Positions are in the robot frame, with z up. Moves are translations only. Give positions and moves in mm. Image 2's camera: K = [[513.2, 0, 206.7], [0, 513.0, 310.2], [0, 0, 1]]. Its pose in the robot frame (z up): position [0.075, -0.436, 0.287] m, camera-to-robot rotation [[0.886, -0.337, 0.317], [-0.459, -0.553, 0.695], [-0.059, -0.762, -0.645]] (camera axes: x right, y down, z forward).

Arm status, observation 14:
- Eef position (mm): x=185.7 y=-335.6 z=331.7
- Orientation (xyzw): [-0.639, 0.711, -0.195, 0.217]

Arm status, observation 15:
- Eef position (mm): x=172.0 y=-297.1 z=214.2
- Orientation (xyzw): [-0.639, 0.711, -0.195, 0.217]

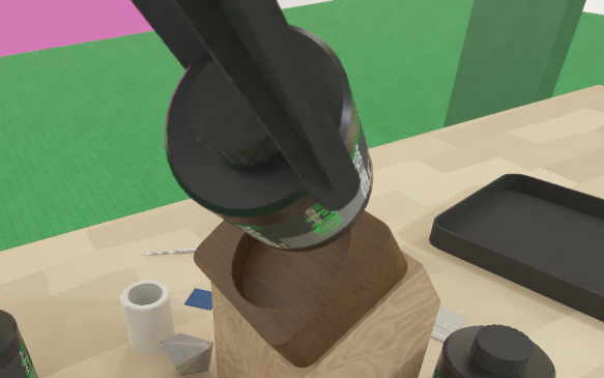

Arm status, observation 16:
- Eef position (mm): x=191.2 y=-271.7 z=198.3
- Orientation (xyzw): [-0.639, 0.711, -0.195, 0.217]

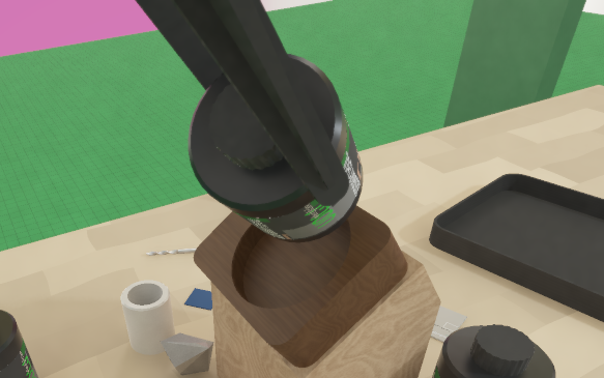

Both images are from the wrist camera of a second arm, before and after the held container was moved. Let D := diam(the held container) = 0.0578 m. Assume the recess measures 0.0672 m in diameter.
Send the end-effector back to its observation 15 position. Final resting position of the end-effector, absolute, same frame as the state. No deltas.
x=172.0 y=-297.1 z=214.2
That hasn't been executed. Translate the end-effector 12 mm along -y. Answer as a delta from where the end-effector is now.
x=0.0 y=-12.0 z=0.0
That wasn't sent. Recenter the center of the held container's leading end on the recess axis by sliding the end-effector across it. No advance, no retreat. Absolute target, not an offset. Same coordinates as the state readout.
x=169.4 y=-275.4 z=183.6
